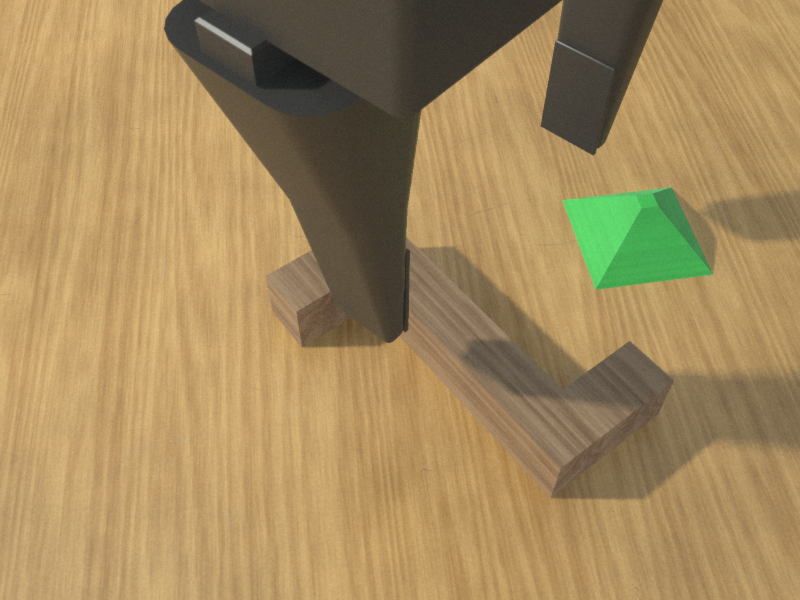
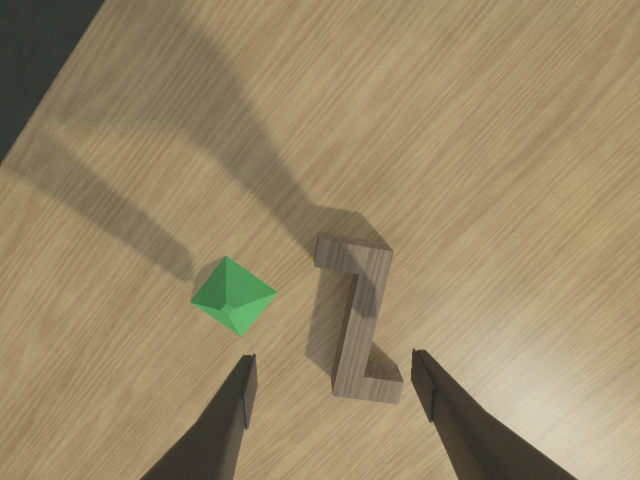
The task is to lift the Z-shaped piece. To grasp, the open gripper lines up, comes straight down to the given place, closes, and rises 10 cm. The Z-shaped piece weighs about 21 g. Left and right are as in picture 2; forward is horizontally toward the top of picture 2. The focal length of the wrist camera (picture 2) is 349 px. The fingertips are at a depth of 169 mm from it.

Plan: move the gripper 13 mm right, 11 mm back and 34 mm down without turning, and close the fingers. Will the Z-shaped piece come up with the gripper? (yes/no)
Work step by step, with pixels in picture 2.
Open fingertips: (288, 349) and (415, 346)
Their height above the table: 5 mm
Way in: clear.
The fingers overlap it by 12 mm from their tips.
Width at the pads: 17 mm
Once gripped, the pads press on it head-on.
Weight: about 21 g
Center of mass: (359, 320), 20 mm horizontally from the middle of where it's gripped
The pads can hold that.
Answer: yes

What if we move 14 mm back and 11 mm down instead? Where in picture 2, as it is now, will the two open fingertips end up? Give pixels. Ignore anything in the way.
(261, 379) and (403, 374)
